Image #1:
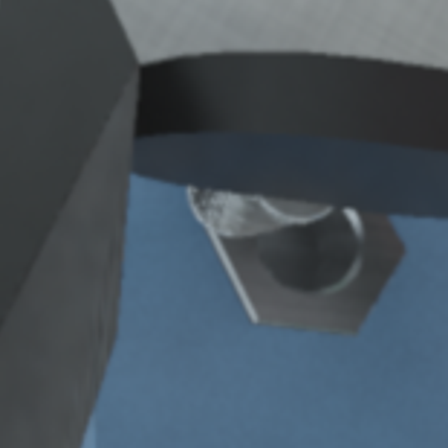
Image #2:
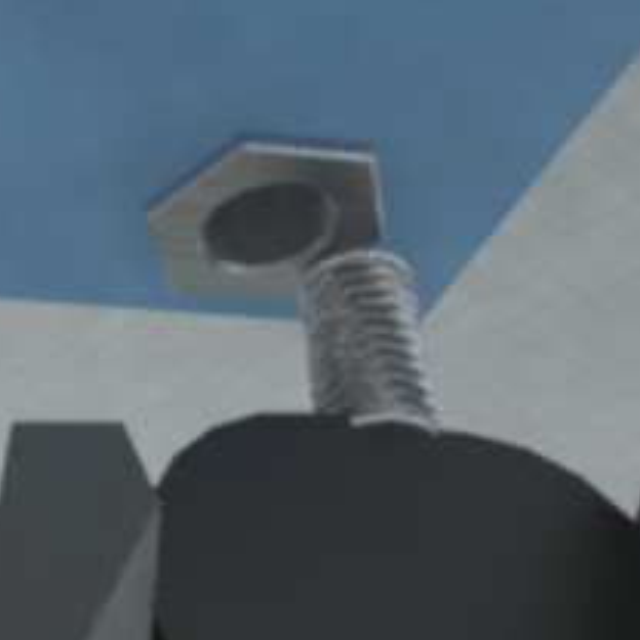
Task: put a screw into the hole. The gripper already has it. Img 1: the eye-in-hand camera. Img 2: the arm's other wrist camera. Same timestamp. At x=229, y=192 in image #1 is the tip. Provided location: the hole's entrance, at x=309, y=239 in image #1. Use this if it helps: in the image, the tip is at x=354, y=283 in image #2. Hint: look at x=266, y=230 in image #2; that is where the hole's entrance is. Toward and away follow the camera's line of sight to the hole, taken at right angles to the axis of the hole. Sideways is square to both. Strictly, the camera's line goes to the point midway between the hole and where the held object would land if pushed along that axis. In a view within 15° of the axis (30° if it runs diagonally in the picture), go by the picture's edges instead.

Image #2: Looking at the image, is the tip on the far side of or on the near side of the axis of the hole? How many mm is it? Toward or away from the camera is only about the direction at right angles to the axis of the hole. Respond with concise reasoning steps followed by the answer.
Image #2: tip at x=354, y=283, hole at x=266, y=230
Image #1: tip at x=229, y=192, hole at x=309, y=239
Let g be the gap along the axis, d the offset away from image #2's camera, and s the offset to the right in image #2
s ≈ 6.4 mm
In image #2 it looks 6.4 mm out along the axis: 0.78 g + 0.63 d - 0.02 s = 6.4
In image #1 it looks -7.5 mm across the axis (down is positive): -1.0 d + 0.06 s = -7.5
Solving: g = 2.0 mm, d = 7.9 mm
Answer: 7.9 mm to the far side

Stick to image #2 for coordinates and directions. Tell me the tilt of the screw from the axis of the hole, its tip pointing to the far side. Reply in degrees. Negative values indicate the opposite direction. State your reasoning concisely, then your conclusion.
If it were straight, the screw would be seen about 54° from end-on
It's seen about 50° from end-on
Its tail end leans 54 - 50 = 4° to the near side, so its tip points to the far side
Answer: 4

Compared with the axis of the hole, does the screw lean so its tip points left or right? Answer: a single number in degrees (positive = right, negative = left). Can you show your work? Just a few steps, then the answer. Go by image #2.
Tip at x=354, y=283
30 mm back along its center line: x=397, y=574
If it were straight, that would be at x=420, y=583
The difference has a component of 21.5 px left
At about 13.61 px/mm, that's 21.5 / 13.61 = 1.6 mm
Its tail end leans asin(1.6 / 30) = 3° that way, so its tip points right
Answer: 3
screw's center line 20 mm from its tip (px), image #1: x=304, y=167
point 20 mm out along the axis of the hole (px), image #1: x=381, y=212
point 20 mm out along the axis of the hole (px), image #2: x=301, y=421
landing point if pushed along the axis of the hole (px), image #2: x=350, y=265
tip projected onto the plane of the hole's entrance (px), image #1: x=224, y=195
